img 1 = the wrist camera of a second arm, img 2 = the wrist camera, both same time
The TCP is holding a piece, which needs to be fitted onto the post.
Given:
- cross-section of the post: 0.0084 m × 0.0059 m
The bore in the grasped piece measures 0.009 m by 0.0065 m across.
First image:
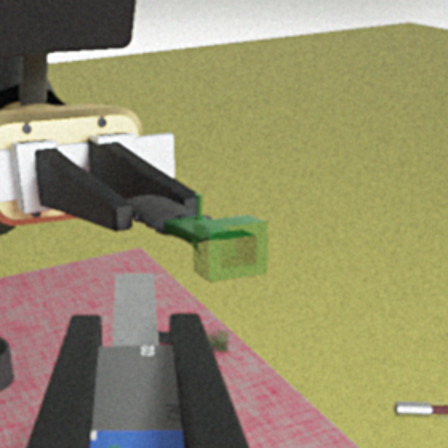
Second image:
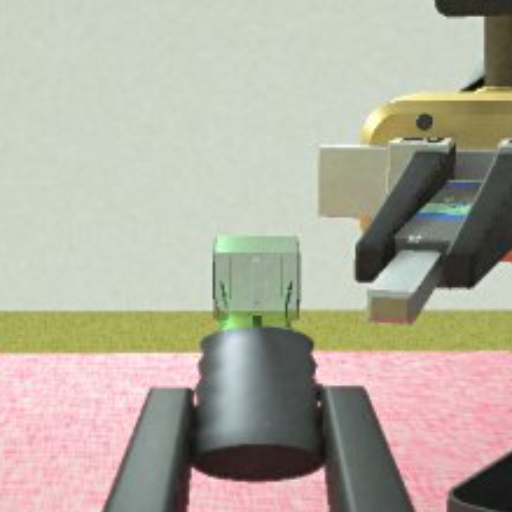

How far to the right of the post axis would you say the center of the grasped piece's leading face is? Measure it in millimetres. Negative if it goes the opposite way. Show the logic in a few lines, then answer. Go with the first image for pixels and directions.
Leading end at (238, 252), post at (134, 284)
Gap along the axis ≈ 2.9 mm
Pushed straight on, it lands at (240, 257)
Its miss has a component of 109.2 px right
Scale that way ≈ 4.52 px/mm
Offset = 109.2 / 4.52 = 24.2 mm
Final answer: 24.2

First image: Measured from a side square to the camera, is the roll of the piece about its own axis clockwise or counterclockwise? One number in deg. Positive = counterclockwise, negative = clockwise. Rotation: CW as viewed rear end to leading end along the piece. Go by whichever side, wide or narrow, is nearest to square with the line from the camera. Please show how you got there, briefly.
Across its leading end, its midline runs from (238, 278) to (238, 225)
Square to the camera, that would run from (225, 276) to (251, 227)
So it's rolled about 31° clockwise
Final answer: -31

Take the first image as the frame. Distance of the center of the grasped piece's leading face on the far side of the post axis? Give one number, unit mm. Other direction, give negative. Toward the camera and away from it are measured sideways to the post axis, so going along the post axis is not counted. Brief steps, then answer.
The first image: leading end at (238, 252), post at (134, 284)
The second image: leading end at (256, 269), post at (388, 308)
Let g be the gap along the axis, d the offset away from the first image's camera, and s the offset to the right in the first image
s ≈ 24.2 mm
In the first image it looks 6.7 mm out along the axis: 0.4 g - 0.9 d + 0.18 s = 6.7
In the second image it looks 8.3 mm out along the axis: 0.3 g + 0.88 d + 0.36 s = 8.3
Solving: g = 2.7 mm, d = -1.4 mm
Final answer: -1.4

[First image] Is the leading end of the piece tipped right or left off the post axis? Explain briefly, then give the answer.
Leading end at (238, 252)
50 mm back along its center line: (162, 213)
If it were straight, that would be at (214, 189)
The difference has a component of 56.0 px left
At about 3.49 px/mm, that's 56.0 / 3.49 = 16.0 mm
Its rear end leans asin(16.0 / 50) = 19° that way, so its leading end points right
Final answer: right

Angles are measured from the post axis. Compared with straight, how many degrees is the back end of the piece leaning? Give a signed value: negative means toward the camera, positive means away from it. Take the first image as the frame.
+4°

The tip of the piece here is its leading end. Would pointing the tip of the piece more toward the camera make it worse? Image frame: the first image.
Yes

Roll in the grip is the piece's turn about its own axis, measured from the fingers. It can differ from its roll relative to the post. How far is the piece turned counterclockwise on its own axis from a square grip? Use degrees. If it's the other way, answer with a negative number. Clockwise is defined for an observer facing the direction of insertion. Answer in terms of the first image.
0
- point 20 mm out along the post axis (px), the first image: (134, 252)
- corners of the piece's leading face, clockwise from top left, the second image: (213, 236), (298, 235), (297, 301), (215, 302)
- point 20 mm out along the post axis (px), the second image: (365, 339)
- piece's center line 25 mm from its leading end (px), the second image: (256, 324)
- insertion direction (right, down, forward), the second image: [0.29, -0.36, 0.88]
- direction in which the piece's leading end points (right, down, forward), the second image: [-0.01, -0.49, 0.87]
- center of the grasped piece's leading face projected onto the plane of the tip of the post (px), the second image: (261, 266)

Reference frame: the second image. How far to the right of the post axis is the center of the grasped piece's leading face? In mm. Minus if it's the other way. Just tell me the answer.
-23.5
